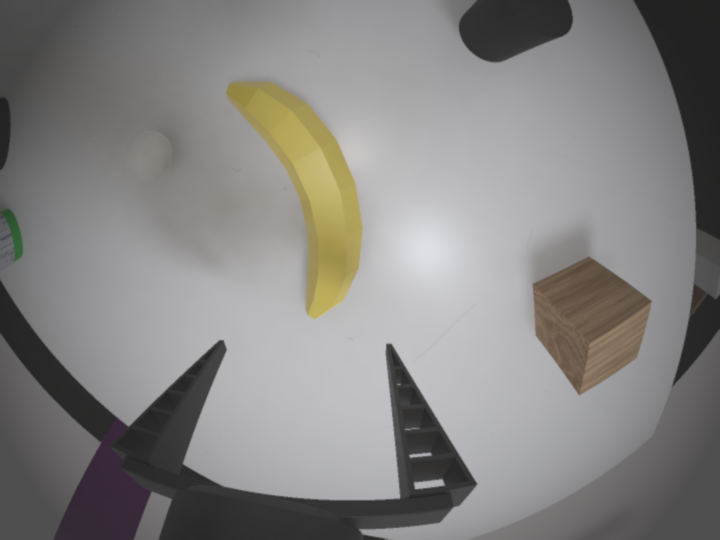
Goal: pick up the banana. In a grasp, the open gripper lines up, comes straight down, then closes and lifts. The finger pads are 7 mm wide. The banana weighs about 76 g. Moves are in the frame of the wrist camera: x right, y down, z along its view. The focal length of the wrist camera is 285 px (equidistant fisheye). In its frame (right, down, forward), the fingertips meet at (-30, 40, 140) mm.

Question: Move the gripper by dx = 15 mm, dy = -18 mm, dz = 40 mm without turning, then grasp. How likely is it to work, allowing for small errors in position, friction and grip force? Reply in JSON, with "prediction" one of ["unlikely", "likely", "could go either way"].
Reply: {"prediction": "could go either way"}

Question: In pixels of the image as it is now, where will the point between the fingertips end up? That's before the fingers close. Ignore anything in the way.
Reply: (336, 304)

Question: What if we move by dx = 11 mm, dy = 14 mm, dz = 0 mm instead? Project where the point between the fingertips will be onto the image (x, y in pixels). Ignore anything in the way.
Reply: (323, 375)

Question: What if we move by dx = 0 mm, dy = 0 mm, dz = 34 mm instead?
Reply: (312, 334)

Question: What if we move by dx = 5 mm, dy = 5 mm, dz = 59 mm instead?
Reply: (324, 333)

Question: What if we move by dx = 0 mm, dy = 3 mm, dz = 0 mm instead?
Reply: (301, 354)

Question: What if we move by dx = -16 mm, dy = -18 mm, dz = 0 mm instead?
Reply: (269, 312)

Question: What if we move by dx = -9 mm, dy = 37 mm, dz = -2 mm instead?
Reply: (289, 412)

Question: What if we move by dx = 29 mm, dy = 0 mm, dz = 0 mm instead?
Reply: (357, 350)

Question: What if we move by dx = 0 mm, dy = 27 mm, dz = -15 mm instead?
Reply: (297, 409)
